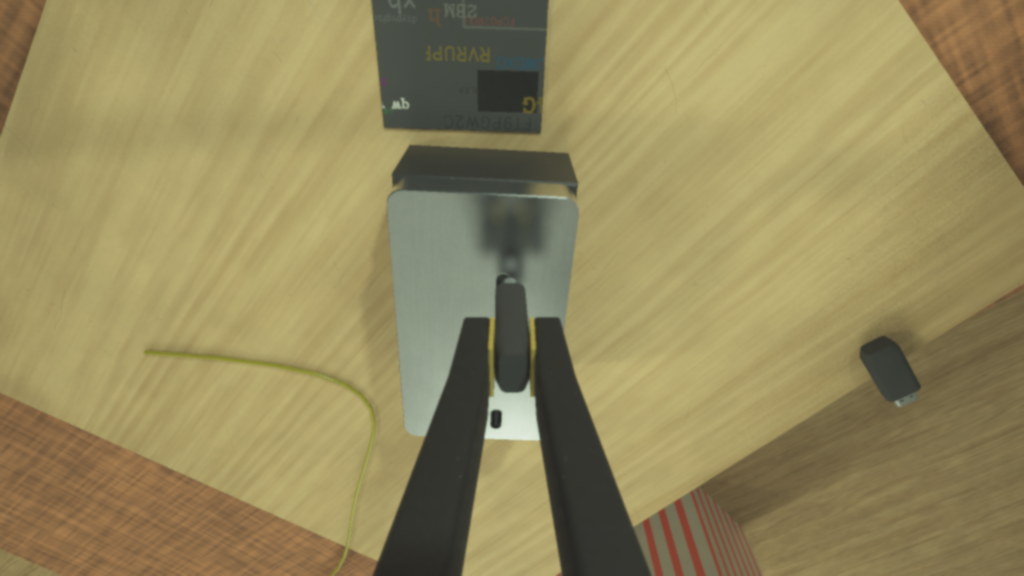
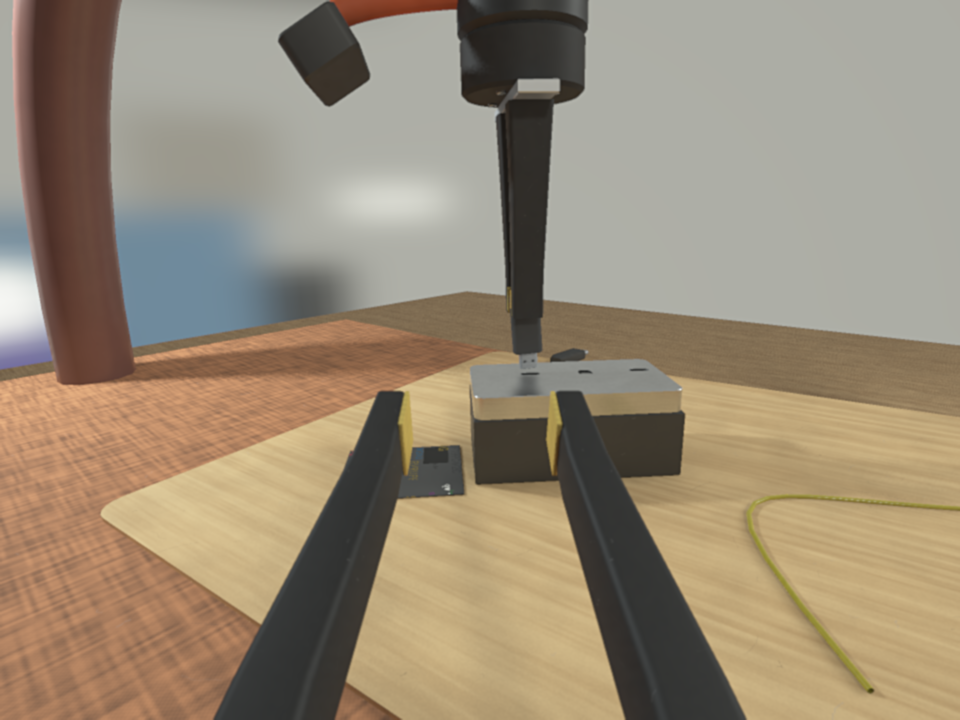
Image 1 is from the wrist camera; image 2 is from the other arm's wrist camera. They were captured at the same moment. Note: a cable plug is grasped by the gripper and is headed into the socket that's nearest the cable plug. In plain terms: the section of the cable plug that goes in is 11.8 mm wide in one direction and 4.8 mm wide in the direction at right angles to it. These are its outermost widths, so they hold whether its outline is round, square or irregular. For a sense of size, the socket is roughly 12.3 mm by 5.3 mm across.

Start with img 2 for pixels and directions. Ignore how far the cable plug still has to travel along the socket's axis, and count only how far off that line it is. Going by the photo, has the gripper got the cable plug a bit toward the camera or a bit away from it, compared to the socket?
A bit away from the camera, 3 mm.

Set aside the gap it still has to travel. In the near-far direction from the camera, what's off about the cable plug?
It's too far from the camera.

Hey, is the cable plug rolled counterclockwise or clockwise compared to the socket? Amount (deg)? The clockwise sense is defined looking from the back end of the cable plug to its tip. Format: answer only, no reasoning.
Counterclockwise, 3 degrees

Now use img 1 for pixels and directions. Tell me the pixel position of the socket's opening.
(502, 287)

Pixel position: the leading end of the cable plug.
(510, 291)

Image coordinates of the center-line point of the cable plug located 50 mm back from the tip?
(512, 372)

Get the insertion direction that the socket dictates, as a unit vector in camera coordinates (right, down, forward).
[0.00, -0.52, 0.86]

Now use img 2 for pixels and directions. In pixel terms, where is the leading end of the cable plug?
(528, 367)

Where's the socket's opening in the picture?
(530, 373)

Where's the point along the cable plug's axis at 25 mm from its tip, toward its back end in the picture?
(526, 329)

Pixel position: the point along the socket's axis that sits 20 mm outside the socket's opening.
(530, 343)

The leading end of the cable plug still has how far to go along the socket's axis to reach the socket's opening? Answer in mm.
3 mm

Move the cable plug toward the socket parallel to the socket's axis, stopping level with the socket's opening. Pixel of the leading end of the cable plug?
(528, 372)

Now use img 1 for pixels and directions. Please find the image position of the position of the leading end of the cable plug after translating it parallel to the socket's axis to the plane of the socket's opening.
(510, 286)

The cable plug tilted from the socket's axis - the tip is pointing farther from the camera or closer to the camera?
Farther
